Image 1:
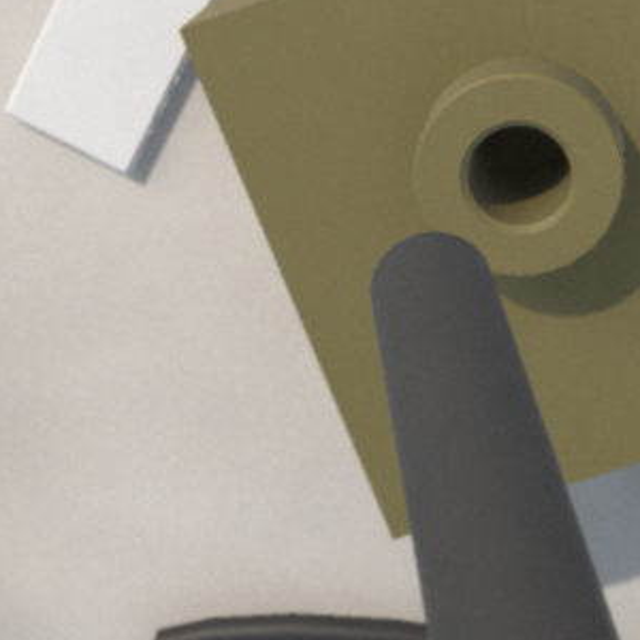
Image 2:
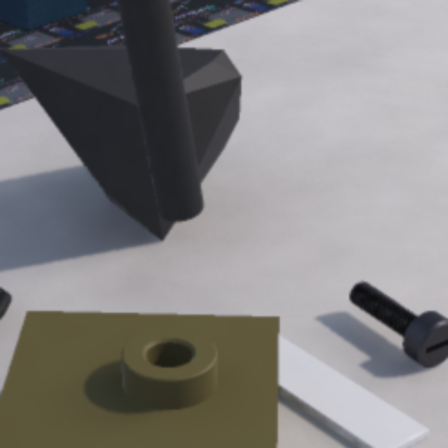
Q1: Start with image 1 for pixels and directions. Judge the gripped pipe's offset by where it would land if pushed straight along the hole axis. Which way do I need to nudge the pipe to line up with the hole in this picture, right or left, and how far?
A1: Right, 6.2 mm
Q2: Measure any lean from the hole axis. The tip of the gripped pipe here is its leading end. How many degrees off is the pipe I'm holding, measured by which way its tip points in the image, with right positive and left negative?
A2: -12°
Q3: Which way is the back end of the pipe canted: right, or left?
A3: It's canted right.
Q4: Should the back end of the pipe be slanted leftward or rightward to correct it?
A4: It should be slanted leftward.
